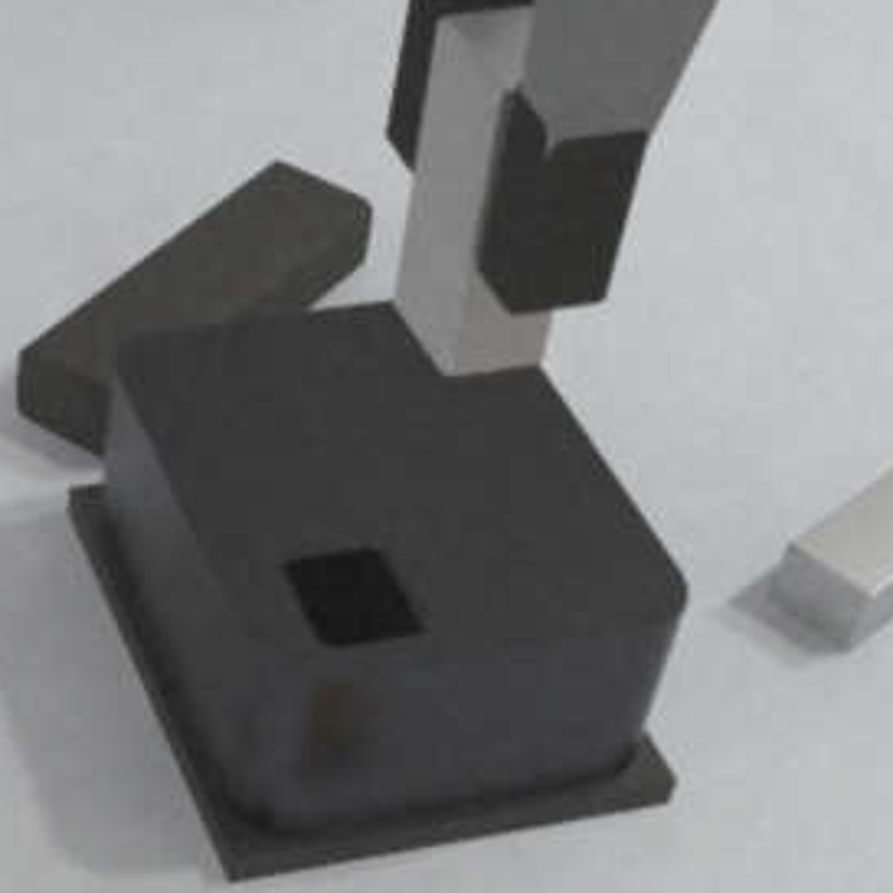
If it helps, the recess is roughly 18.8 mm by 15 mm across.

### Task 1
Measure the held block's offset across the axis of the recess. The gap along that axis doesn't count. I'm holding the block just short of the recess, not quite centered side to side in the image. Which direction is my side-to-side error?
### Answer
Rightward.
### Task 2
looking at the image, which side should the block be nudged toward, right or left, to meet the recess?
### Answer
left
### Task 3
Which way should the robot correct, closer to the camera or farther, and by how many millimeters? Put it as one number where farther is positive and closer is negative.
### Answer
+17.2 mm
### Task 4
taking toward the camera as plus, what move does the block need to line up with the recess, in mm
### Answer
-17.2 mm
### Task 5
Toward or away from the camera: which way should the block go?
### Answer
Away from the camera
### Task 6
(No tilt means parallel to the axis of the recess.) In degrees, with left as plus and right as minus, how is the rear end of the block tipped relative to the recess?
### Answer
+2°
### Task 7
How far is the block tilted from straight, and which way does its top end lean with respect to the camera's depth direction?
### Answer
3 degrees, top end away from the camera
